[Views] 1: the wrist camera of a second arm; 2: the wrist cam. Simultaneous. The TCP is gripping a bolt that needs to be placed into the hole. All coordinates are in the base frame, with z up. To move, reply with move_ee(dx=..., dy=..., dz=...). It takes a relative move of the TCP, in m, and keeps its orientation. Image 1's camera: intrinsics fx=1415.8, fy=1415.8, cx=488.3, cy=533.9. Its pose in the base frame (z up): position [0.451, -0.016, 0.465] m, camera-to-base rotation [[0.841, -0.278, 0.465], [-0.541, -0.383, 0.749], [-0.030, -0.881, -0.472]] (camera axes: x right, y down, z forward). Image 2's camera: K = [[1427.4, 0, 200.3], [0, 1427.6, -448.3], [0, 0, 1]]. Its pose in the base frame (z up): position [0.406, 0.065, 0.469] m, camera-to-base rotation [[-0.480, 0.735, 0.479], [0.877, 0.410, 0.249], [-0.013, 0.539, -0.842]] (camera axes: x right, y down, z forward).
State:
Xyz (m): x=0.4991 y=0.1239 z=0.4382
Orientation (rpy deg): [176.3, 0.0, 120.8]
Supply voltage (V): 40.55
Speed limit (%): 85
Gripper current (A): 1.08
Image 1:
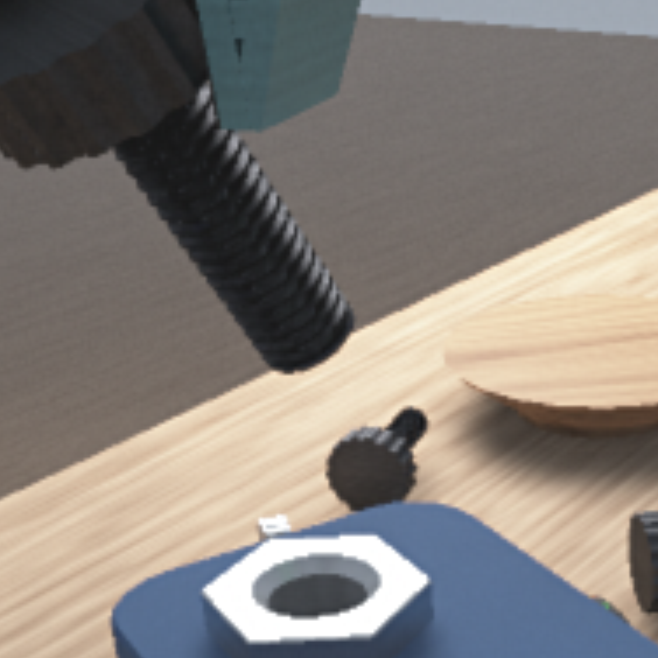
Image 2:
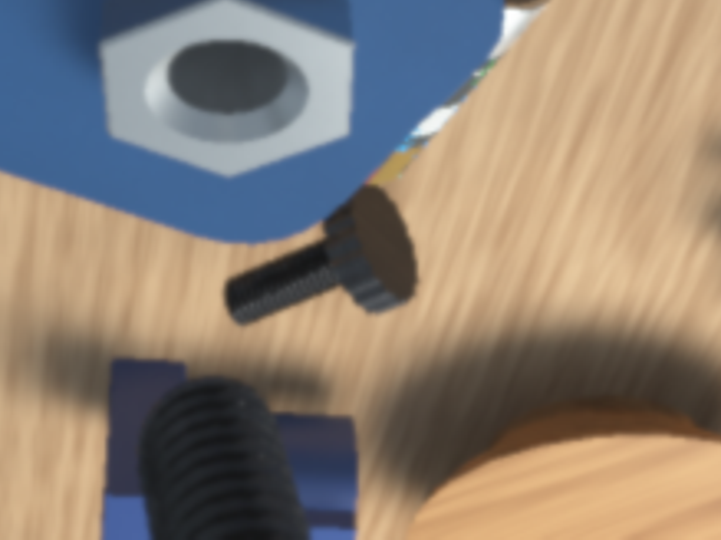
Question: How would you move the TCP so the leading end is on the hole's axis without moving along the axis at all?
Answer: move_ee(dx=-0.0020, dy=0.0009, dz=0.0000)
